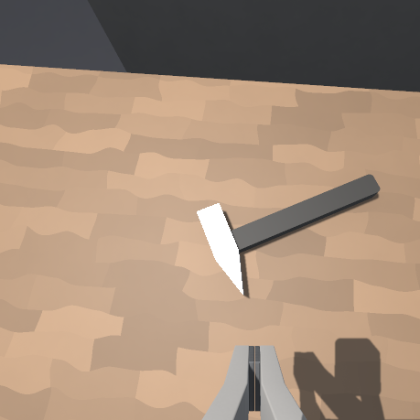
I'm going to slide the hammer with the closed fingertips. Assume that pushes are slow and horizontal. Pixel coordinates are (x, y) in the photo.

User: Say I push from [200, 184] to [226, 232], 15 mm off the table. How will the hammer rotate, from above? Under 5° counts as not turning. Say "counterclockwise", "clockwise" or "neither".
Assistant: neither
